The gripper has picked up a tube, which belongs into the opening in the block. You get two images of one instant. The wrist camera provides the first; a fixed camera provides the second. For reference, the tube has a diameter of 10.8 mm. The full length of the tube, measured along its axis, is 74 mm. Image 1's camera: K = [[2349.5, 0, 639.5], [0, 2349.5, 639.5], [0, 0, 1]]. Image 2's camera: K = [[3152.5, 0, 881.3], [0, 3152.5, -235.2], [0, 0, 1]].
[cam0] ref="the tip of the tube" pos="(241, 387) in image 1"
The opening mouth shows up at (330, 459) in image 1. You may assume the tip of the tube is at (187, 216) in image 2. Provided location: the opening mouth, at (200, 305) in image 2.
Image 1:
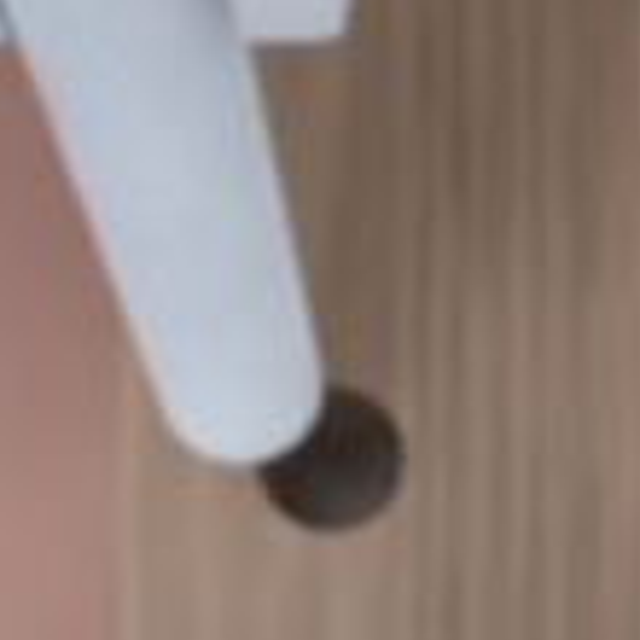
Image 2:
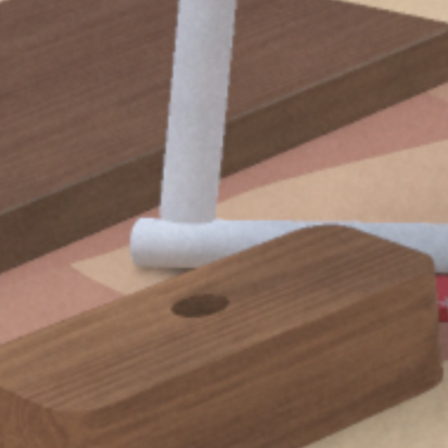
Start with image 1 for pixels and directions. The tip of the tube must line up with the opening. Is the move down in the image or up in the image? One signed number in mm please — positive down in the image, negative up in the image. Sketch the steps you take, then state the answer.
Lower end at (241, 387), opening at (330, 459)
Gap along the axis ≈ 17.3 mm
Pushed straight in, it lands at (279, 436)
Its miss has a component of 22.9 px up in the image
Scale that way ≈ 13.07 px/mm
Offset = 22.9 / 13.07 = 1.8 mm
Answer: 1.8

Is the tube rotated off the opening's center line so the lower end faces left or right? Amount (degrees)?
left, 2°

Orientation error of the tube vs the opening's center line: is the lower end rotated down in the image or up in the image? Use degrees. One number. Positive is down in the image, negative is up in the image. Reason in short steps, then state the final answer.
Lower end at (241, 387)
30 mm back along its center line: (176, 173)
If it were straight, that would be at (151, 273)
The difference has a component of 102.4 px up in the image
At about 17.52 px/mm, that's 102.4 / 17.52 = 5.8 mm
Its upper end leans asin(5.8 / 30) = 11° that way, so its lower end points down in the image
Answer: 11
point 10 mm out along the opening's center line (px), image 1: (312, 433)
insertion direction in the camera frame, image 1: [0.00, 0.10, 0.99]
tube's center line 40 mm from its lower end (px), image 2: (206, 19)
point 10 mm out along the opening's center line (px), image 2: (195, 258)
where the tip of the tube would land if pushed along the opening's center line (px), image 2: (195, 298)
